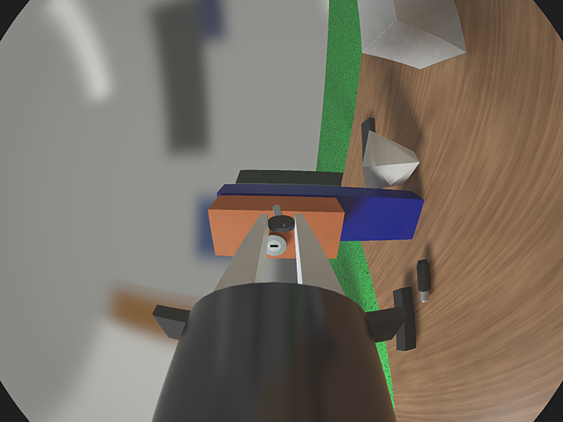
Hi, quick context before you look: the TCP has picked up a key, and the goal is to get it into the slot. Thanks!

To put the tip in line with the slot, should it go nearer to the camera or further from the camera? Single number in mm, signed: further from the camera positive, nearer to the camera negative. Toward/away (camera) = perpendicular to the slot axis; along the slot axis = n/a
42
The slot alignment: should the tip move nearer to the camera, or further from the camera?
Further
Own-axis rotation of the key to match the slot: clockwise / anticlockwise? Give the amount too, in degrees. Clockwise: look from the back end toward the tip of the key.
Unclear from this view: probably between 26 degrees clockwise and 13 degrees anticlockwise. A closer look or another angle would help.
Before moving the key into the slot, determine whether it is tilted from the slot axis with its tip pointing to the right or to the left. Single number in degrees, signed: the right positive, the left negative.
-9
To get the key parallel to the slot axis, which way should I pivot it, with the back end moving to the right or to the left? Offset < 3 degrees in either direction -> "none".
Left
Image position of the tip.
(276, 206)
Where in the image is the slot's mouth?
(274, 246)
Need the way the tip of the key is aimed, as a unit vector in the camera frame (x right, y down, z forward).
[-0.15, -0.44, 0.89]
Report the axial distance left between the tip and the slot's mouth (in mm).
2
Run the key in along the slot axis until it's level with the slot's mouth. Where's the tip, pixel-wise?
(276, 205)
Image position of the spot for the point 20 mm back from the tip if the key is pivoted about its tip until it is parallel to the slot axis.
(275, 216)
